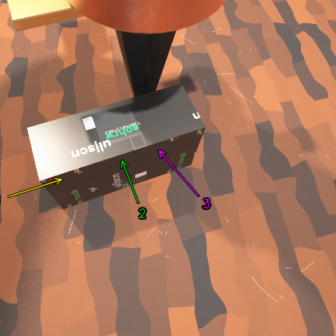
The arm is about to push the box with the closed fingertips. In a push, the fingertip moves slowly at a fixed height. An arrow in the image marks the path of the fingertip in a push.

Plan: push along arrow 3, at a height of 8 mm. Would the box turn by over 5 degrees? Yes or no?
Yes
